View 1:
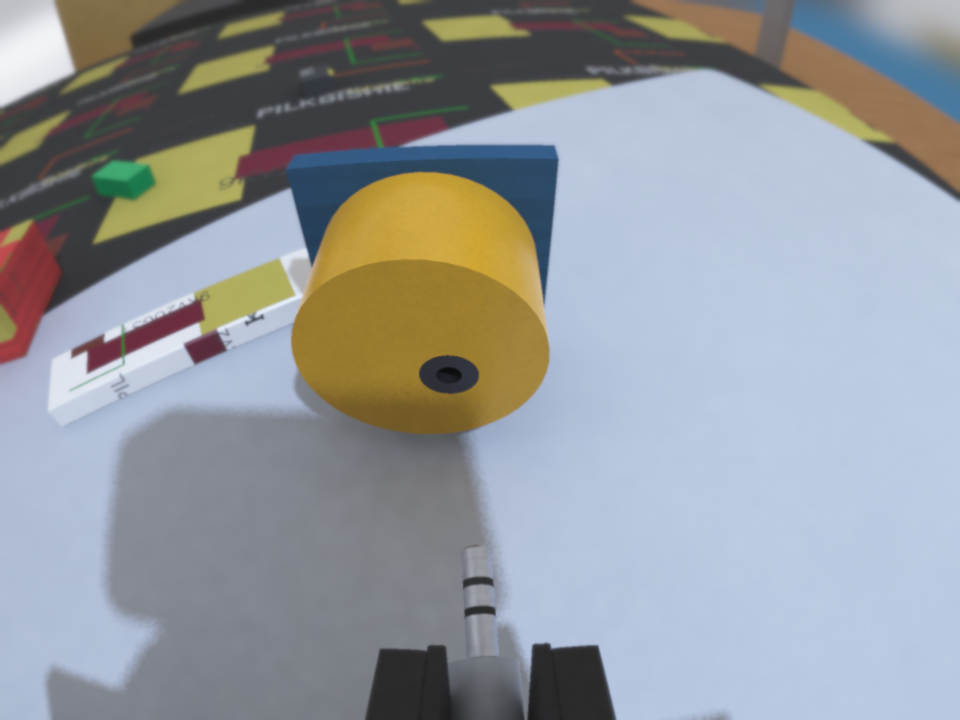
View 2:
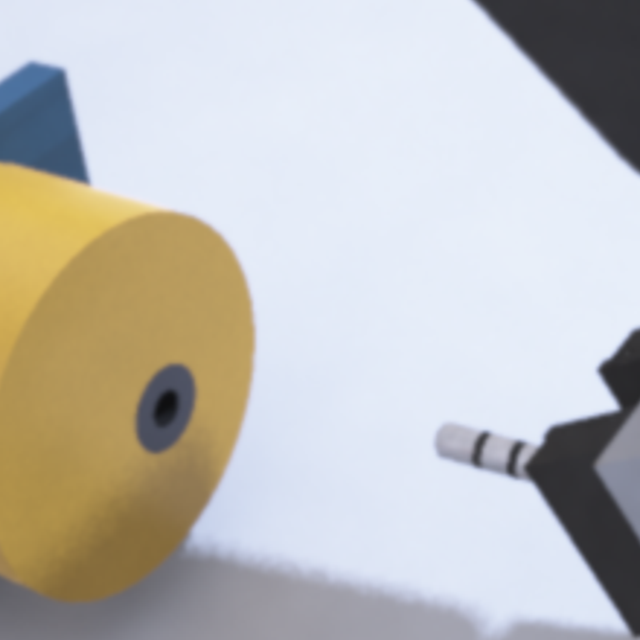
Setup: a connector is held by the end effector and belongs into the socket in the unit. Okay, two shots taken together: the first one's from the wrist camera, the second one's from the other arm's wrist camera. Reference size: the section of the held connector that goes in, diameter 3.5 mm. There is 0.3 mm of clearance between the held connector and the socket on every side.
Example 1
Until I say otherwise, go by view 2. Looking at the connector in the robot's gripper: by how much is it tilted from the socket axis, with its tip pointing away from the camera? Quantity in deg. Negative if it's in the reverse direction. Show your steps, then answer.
If it were straight, the connector would be seen about 64° from end-on
It's seen about 65° from end-on
Its tail end leans 65 - 64 = 1° away from the camera, so its tip points towards the camera
Final answer: -1
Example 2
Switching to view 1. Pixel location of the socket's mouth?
[449, 375]
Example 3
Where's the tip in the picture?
[475, 548]
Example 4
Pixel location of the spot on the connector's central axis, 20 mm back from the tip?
[487, 715]
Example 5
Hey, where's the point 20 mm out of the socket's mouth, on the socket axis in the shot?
[445, 488]
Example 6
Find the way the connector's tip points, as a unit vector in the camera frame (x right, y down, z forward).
[-0.06, -0.73, 0.68]
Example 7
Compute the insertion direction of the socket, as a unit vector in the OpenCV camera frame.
[-0.01, -0.75, 0.66]
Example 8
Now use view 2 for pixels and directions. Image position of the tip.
[440, 438]
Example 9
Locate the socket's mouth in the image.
[166, 408]
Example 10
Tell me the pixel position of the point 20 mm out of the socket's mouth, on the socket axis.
[326, 468]
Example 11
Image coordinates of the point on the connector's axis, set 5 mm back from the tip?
[488, 451]
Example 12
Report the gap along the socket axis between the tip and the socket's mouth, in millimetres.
30.5 mm
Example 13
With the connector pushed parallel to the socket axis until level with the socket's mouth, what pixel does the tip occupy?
[183, 349]
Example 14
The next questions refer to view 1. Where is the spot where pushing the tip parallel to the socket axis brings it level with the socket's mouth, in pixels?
[475, 355]
